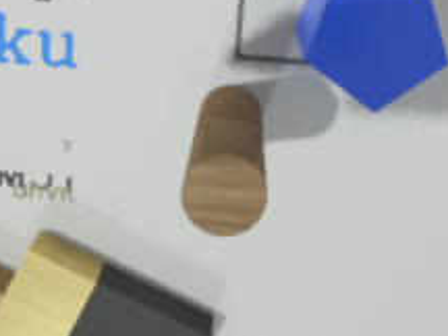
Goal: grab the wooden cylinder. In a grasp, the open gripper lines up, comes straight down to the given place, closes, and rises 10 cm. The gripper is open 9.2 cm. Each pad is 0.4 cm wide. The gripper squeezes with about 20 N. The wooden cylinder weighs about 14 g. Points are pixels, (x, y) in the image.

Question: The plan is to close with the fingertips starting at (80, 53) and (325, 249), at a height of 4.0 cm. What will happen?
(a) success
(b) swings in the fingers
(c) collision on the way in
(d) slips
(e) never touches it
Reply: a
